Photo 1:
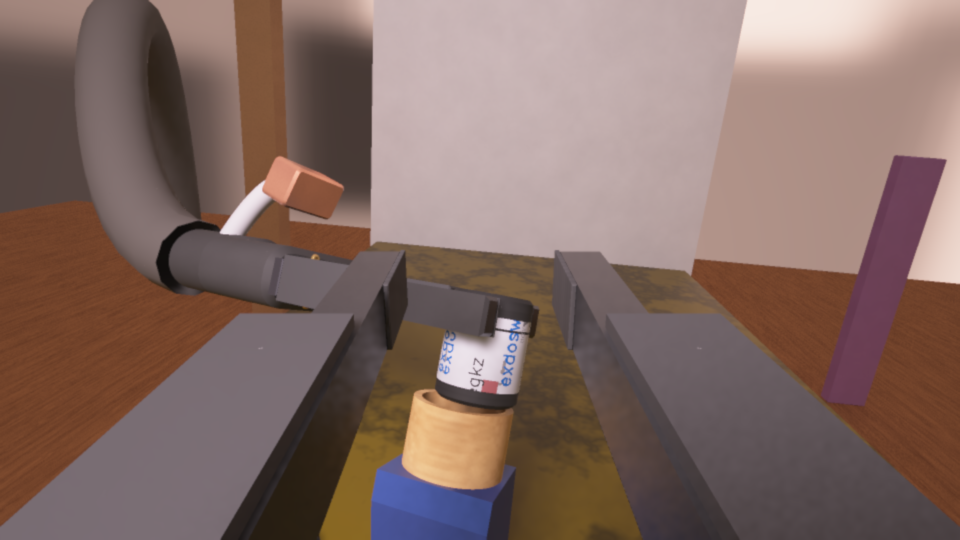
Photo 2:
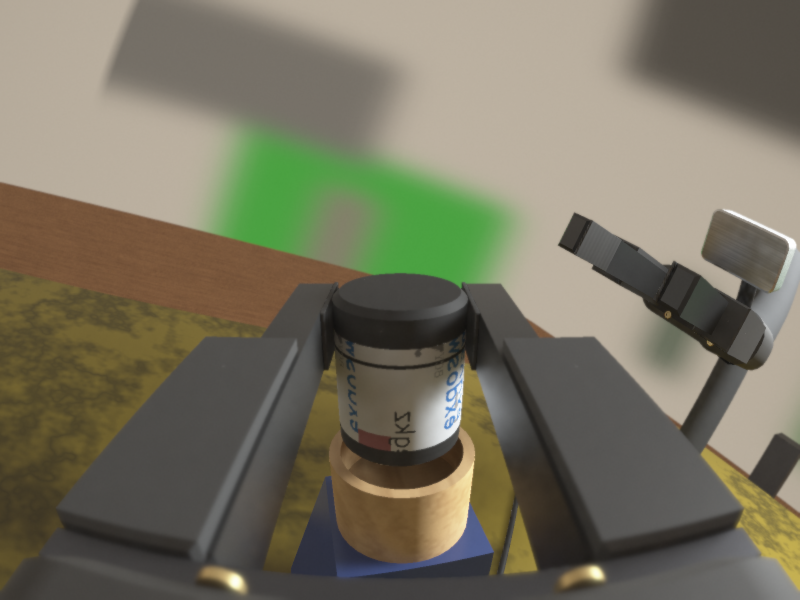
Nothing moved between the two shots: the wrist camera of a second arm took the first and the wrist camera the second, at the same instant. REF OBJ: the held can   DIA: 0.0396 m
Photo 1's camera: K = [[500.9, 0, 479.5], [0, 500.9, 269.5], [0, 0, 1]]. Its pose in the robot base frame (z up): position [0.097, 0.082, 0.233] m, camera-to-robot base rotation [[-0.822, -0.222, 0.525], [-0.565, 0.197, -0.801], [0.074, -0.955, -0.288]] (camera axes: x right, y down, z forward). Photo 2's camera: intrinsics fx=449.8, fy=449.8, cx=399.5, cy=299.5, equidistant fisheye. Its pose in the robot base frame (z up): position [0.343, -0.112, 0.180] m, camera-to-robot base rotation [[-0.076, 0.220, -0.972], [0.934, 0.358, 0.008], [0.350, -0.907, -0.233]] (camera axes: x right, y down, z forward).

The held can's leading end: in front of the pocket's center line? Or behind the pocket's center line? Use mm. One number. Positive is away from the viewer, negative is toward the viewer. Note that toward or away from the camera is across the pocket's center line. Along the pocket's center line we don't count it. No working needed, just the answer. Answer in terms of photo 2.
5.2
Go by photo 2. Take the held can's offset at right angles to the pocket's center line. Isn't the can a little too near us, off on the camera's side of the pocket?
No
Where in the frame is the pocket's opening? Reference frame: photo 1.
(463, 401)
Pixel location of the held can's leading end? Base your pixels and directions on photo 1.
(475, 399)
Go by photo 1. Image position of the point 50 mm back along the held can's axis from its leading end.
(493, 295)
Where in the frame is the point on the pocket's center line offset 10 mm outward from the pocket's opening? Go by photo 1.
(467, 381)
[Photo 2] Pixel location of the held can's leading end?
(399, 433)
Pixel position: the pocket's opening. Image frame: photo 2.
(401, 448)
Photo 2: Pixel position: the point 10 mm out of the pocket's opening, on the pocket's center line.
(402, 423)
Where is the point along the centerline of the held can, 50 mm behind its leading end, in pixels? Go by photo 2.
(399, 291)
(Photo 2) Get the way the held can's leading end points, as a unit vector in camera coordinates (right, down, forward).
[0.00, 0.95, 0.32]
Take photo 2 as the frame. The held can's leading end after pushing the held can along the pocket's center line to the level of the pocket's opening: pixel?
(399, 438)
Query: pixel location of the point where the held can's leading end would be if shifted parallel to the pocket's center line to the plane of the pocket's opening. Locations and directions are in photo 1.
(474, 404)
